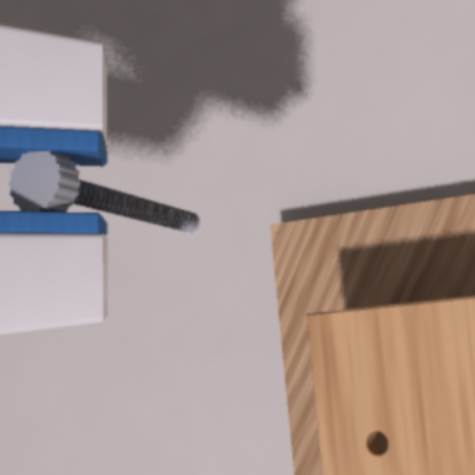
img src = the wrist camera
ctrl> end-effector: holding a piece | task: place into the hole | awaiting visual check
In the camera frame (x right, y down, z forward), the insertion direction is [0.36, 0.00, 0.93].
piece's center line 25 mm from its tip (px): (50, 184)
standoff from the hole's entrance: 24.4 mm
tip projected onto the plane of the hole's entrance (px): (285, 229)
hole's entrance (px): (376, 443)
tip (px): (191, 222)

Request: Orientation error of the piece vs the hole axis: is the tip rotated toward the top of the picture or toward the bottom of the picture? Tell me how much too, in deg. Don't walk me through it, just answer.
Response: down, 7°

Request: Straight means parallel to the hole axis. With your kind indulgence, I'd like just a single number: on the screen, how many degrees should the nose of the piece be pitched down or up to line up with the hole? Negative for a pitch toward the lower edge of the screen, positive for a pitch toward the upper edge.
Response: +7°

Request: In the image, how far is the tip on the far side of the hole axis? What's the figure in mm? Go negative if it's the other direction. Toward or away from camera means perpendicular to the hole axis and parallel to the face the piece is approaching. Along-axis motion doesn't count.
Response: +10.6

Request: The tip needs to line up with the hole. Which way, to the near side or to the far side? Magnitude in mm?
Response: near side, 10.6 mm
